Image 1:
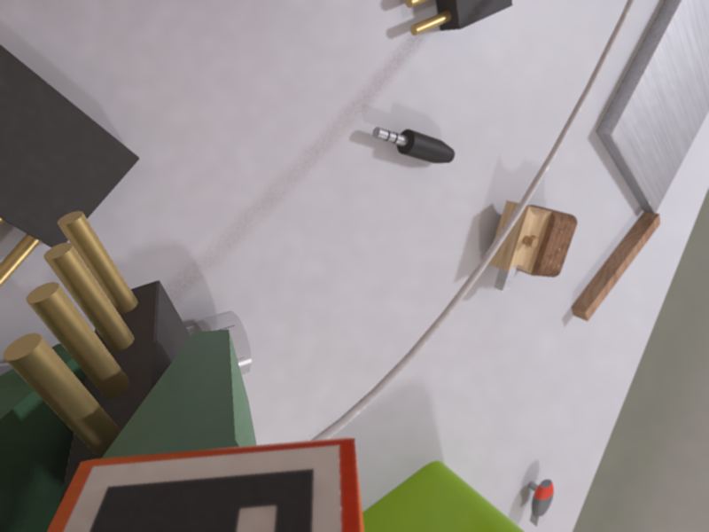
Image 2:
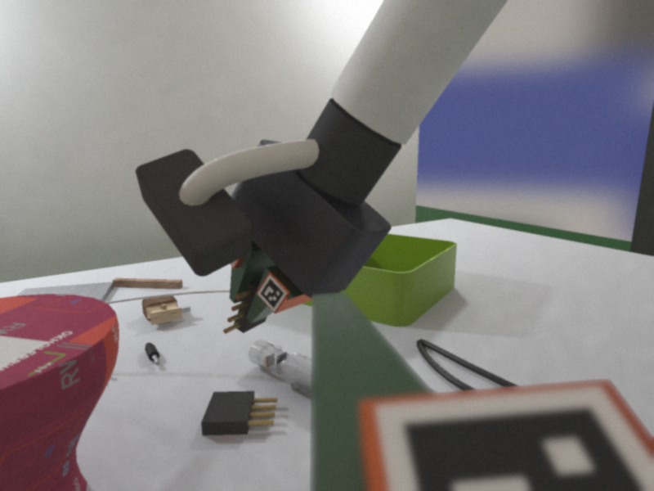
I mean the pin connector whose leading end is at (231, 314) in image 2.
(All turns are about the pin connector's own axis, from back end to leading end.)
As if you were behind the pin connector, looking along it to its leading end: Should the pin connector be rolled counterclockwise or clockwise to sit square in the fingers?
Counterclockwise
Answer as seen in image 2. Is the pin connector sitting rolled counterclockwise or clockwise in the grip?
Counterclockwise
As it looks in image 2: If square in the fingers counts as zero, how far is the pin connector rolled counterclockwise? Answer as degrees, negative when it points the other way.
+14
